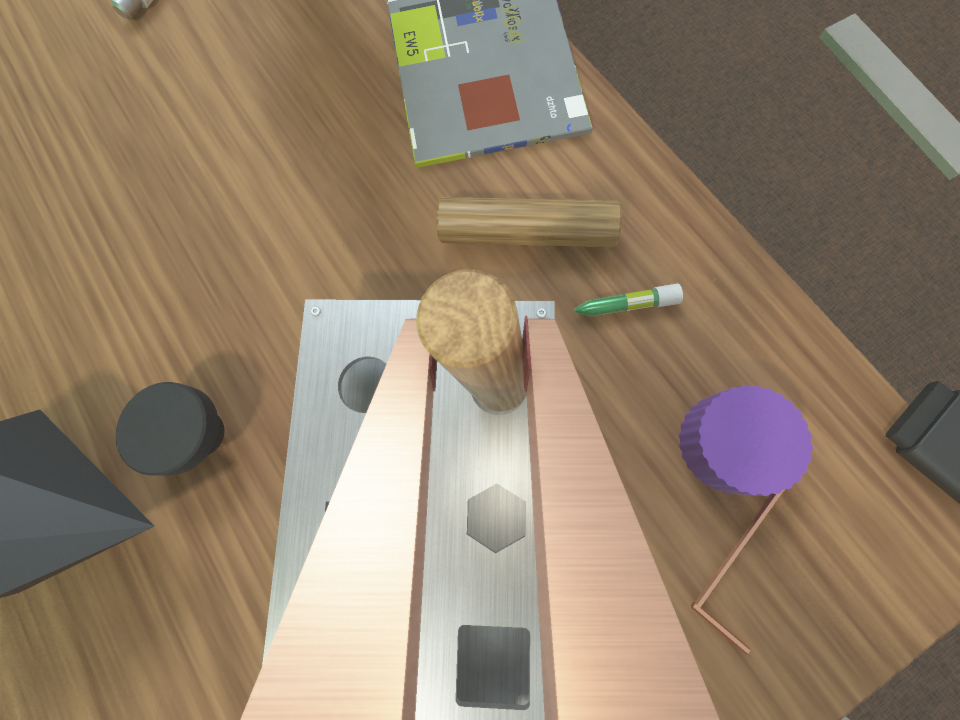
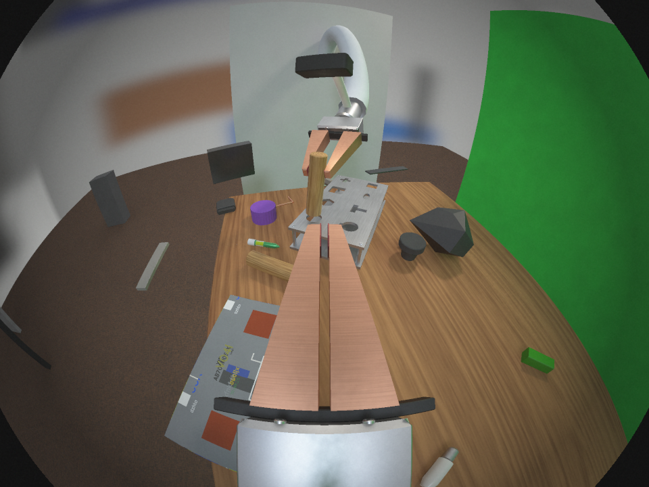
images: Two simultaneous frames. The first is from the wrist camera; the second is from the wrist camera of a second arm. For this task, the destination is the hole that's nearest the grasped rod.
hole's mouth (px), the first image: (498, 386)
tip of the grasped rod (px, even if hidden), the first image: (500, 383)
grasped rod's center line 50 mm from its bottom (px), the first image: (485, 354)
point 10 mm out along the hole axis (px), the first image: (498, 381)
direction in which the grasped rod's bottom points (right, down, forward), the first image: [0.13, 0.21, 0.97]
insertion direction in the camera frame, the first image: [0.06, 0.23, 0.97]
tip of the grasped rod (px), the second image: (313, 213)
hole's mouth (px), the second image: (314, 217)
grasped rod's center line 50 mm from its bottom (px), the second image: (316, 181)
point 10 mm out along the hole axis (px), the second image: (314, 211)
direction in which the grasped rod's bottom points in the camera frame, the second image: [-0.10, 0.77, 0.63]
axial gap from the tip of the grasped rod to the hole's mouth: 7.4 mm
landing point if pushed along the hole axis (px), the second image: (313, 217)
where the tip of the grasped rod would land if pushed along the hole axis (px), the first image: (501, 386)
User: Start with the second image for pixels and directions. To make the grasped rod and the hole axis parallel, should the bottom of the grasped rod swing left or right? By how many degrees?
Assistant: right, 4°
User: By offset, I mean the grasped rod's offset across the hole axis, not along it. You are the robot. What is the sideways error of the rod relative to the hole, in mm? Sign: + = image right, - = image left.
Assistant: -0.9 mm
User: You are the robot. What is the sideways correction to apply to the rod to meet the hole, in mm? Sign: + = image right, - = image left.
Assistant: +0.9 mm
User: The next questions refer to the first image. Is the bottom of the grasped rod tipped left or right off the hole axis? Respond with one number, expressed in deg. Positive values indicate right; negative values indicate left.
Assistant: 4
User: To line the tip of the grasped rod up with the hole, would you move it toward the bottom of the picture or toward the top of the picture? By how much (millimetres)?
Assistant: 0.0 mm
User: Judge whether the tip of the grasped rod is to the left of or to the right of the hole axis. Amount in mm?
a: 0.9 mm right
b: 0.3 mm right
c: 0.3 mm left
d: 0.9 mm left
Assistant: a
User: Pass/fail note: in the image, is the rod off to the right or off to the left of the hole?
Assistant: Off to the right
